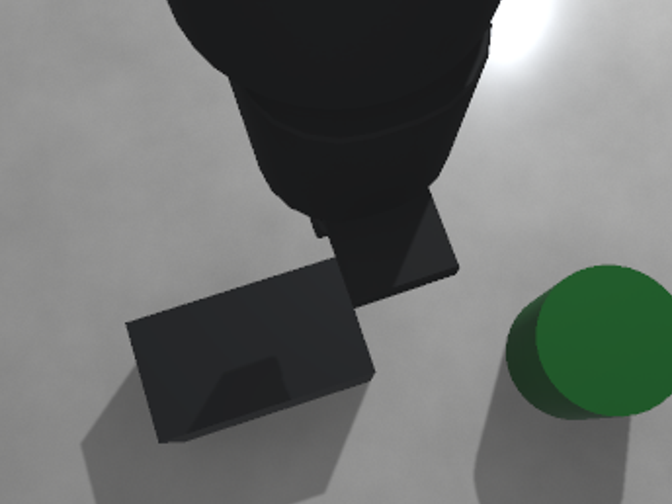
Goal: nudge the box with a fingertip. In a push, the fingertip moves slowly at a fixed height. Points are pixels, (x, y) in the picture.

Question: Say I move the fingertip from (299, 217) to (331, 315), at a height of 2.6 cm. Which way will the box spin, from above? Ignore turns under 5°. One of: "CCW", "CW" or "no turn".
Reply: CW
